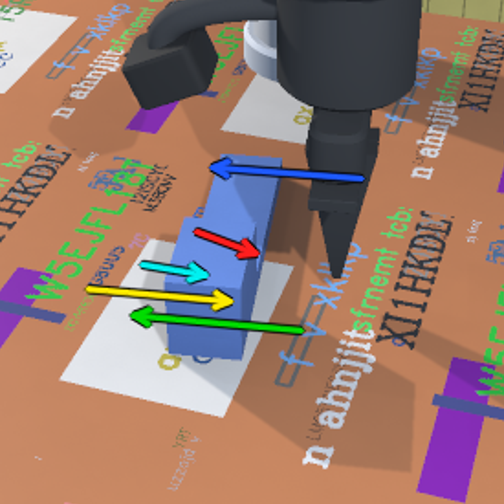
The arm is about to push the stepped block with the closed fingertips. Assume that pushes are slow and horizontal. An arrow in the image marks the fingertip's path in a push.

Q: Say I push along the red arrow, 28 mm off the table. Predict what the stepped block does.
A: It slides along with almost no turn.
